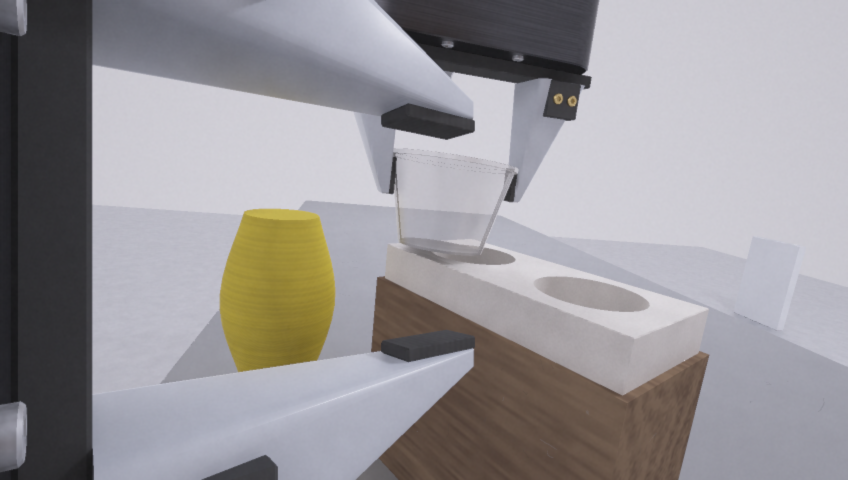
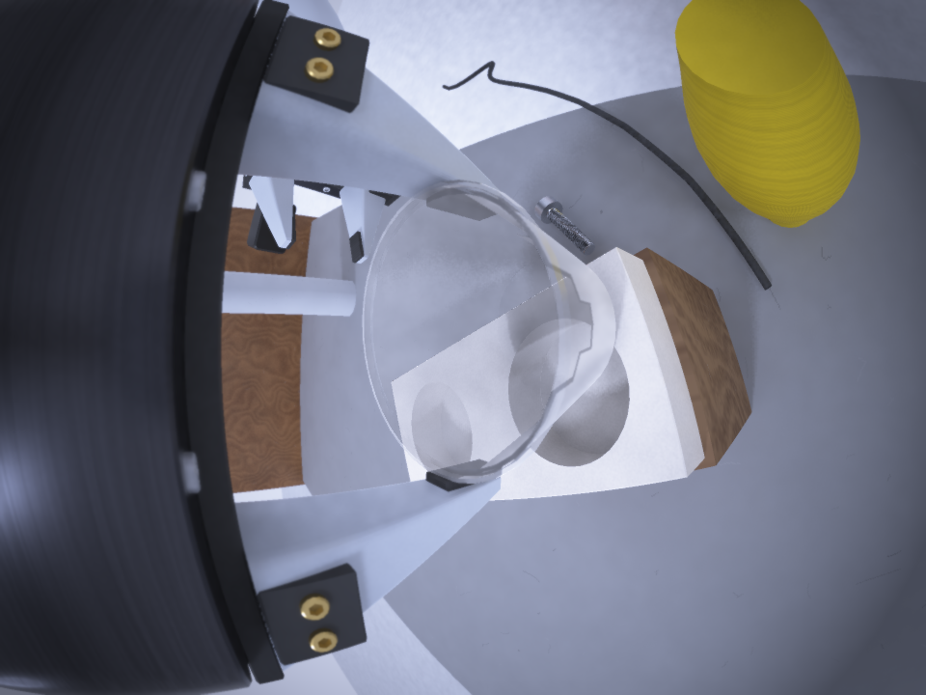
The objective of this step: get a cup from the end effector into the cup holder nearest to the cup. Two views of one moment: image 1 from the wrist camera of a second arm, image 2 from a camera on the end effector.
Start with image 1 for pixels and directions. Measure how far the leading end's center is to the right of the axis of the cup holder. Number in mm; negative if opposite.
-17.5
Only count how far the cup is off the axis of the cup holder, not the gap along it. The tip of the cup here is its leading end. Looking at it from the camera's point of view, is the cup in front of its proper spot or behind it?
front
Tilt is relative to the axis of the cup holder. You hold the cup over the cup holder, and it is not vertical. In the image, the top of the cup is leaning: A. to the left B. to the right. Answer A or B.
B
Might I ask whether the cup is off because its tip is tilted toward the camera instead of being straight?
Yes
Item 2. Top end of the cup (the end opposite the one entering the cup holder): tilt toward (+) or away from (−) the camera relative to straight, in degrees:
-4.6°
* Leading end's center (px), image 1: (439, 246)
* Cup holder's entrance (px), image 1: (472, 253)
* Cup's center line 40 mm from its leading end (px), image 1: (451, 167)
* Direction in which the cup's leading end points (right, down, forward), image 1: [-0.15, 0.98, 0.12]
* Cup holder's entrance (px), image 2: (562, 393)
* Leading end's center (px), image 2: (550, 326)
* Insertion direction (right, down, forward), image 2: [0.77, 0.00, 0.63]
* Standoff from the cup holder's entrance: 3.7 mm
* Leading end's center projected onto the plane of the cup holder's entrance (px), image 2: (557, 327)
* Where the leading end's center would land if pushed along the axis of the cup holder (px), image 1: (438, 253)
